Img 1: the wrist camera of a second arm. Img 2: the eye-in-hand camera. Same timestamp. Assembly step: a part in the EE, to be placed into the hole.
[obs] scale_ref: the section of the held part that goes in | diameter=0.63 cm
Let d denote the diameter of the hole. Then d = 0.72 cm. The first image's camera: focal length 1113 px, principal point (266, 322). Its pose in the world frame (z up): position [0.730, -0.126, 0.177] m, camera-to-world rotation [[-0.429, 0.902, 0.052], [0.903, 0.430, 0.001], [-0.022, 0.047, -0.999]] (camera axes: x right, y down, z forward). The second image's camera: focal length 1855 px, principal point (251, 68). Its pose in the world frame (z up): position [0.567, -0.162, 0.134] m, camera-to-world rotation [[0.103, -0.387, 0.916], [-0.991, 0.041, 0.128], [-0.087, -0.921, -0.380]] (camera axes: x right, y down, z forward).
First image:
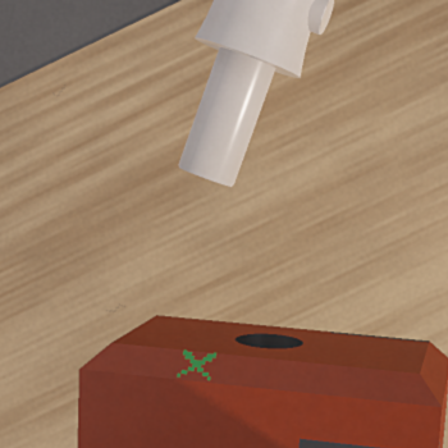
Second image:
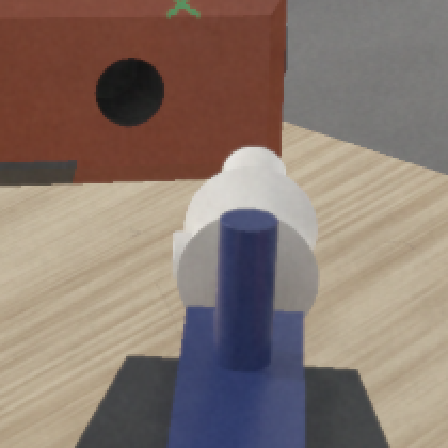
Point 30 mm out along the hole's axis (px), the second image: (199, 166)
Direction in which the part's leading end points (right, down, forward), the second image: [0.02, -0.29, 0.96]
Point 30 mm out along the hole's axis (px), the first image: (285, 45)
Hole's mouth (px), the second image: (130, 92)
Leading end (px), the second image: (254, 176)
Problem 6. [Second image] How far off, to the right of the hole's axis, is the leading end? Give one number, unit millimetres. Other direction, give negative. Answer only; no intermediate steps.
8.7
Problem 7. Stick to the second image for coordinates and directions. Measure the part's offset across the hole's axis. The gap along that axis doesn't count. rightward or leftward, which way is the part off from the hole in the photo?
rightward
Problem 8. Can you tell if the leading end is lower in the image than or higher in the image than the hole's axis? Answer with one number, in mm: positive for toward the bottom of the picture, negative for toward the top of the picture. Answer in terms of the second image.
5.3
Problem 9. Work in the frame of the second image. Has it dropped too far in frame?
Yes
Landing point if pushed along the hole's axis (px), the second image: (213, 137)
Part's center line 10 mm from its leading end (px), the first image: (237, 87)
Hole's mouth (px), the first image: (269, 340)
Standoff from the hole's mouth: 16.1 mm
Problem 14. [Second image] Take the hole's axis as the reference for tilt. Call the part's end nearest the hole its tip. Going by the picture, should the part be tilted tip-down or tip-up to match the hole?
tip-down
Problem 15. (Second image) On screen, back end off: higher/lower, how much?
Lower, 5°
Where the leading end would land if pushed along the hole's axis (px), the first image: (199, 324)
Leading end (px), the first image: (205, 177)
